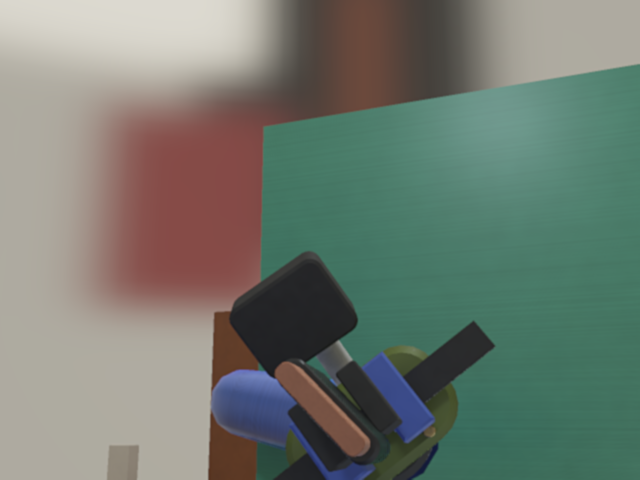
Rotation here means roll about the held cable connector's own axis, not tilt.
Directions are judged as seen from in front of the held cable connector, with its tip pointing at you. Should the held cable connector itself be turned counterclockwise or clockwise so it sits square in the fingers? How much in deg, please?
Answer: clockwise, 8°

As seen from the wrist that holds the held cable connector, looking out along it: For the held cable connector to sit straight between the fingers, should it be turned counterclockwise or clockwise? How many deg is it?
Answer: counterclockwise, 8°

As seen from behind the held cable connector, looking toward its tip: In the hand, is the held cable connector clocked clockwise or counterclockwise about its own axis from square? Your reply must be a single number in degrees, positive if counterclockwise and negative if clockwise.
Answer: -8
